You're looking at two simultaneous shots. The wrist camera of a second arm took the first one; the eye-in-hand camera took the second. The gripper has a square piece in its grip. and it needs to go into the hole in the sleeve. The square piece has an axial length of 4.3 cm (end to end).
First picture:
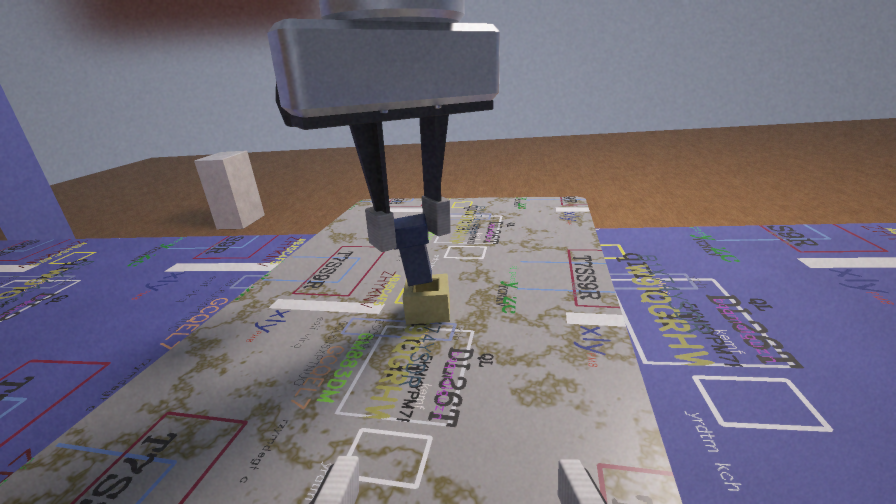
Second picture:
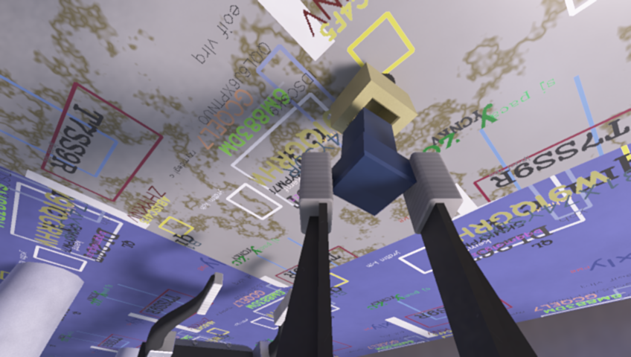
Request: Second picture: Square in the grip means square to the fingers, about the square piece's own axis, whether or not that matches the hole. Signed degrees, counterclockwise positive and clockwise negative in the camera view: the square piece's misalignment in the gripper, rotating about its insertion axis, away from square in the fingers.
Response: -30.9°

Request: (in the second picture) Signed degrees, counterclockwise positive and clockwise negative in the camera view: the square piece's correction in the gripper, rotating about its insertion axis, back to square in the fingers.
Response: 30.9°

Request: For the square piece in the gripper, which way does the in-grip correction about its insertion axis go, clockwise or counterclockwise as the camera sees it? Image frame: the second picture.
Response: counterclockwise

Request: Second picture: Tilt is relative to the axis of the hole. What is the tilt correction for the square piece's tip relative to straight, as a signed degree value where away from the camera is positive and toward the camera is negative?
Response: -4.5°

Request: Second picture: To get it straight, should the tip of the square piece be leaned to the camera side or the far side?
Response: Lean it 4.5° to the camera side.

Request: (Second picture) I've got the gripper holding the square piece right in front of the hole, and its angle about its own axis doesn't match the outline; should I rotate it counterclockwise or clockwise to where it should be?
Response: Rotate it 3.5° clockwise.

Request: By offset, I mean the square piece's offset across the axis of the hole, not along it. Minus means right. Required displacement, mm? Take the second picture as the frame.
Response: -3.8 mm

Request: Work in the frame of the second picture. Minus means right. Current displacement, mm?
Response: 3.8 mm

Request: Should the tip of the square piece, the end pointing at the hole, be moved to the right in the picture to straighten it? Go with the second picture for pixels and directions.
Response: No
